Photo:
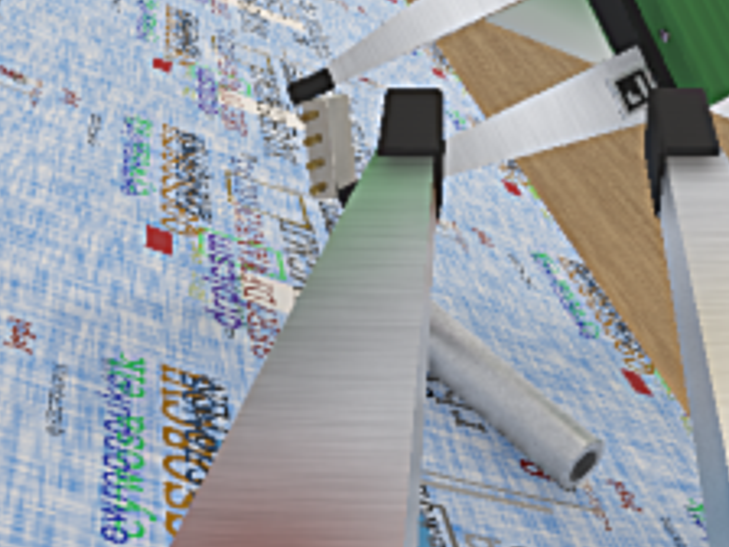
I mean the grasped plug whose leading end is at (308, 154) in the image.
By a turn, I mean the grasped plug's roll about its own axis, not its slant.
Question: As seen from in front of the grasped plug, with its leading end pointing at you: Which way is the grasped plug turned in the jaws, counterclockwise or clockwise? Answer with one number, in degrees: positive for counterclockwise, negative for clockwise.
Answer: -20

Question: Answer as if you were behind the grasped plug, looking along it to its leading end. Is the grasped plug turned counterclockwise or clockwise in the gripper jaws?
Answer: Counterclockwise

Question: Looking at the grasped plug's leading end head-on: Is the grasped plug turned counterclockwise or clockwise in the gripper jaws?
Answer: Clockwise

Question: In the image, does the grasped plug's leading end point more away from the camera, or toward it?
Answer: Toward
